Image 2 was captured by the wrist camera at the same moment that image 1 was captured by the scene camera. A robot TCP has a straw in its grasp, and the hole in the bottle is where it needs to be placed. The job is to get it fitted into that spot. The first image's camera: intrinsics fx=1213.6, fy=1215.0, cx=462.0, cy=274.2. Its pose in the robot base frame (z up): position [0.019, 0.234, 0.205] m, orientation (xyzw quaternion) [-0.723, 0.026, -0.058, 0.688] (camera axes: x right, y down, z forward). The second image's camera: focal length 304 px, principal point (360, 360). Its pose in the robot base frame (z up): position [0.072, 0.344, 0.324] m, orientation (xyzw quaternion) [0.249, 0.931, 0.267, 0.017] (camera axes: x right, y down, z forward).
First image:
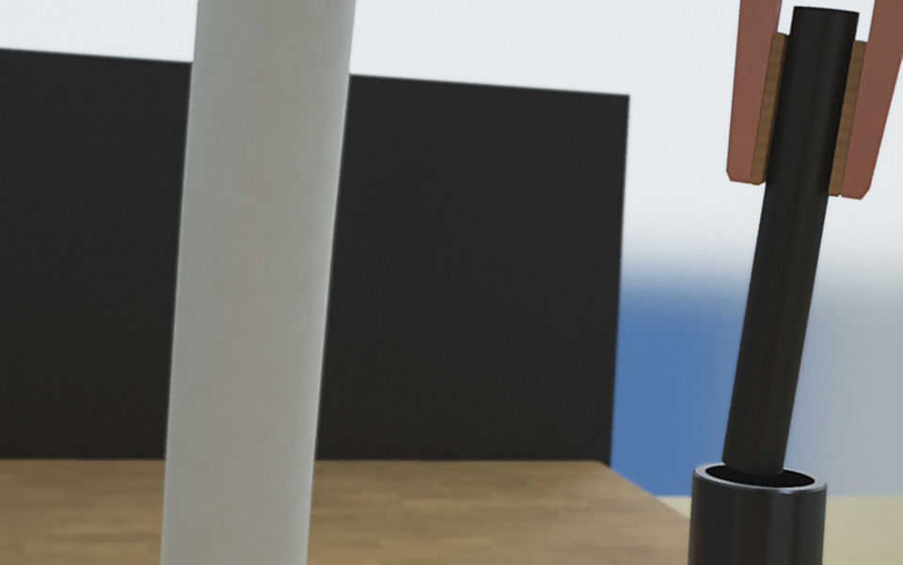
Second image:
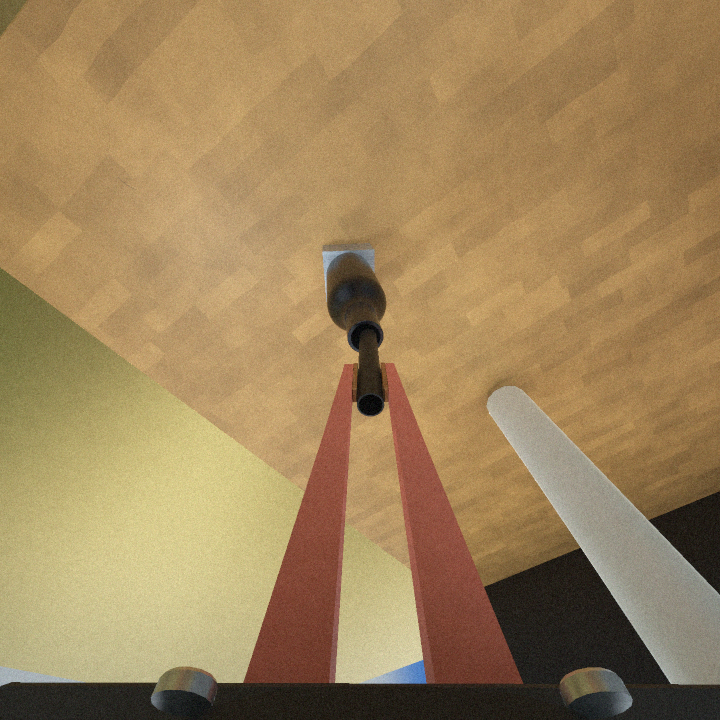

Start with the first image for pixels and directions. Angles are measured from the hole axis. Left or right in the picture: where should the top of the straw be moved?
Left

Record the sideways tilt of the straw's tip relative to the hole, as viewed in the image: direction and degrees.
Left, 5°

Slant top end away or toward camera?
away

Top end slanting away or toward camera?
toward

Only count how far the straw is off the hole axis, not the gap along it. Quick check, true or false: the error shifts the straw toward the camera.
True

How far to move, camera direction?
1.0 mm away from the camera.
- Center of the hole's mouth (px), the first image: (759, 475)
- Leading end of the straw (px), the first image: (752, 464)
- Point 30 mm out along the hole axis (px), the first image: (770, 291)
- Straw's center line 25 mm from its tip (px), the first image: (776, 314)
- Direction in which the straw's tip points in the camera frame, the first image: [-0.11, 0.98, 0.19]
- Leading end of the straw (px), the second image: (368, 337)
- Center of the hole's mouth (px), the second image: (365, 337)
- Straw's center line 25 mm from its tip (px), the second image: (368, 354)
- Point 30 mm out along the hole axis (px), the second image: (372, 364)
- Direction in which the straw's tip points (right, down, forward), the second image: [0.01, -0.41, 0.91]
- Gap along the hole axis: 1.9 mm
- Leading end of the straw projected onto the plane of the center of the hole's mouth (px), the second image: (367, 335)
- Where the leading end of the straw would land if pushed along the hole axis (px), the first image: (751, 476)
